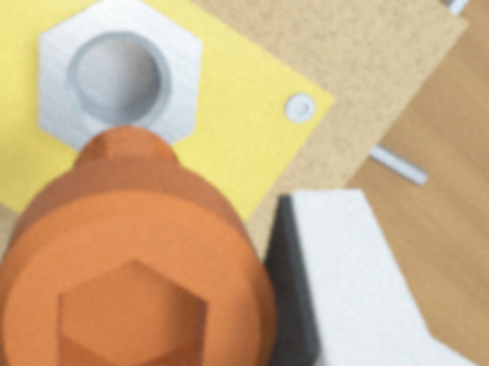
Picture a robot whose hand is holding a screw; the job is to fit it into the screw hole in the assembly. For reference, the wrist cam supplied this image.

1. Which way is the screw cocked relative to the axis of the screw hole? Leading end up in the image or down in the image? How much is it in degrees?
Up, 1.2°
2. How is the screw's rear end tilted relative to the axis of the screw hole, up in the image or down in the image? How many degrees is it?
Down, 1.2°
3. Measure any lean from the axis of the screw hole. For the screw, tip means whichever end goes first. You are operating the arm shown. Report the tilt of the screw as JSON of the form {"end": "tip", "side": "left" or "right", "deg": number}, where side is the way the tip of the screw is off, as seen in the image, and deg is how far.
{"end": "tip", "side": "right", "deg": 2.2}
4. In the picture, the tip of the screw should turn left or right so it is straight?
left
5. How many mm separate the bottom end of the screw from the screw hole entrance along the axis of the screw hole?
Can't tell exactly when looking along the axis: probably 42 to 58 mm. A side view would settle it.
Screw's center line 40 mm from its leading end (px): (130, 314)
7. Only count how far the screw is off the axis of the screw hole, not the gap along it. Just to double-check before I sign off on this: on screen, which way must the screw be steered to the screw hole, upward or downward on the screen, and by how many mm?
Upward, 6 mm
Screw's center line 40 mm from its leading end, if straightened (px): (147, 306)
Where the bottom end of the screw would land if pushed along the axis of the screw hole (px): (116, 113)
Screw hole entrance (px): (118, 85)
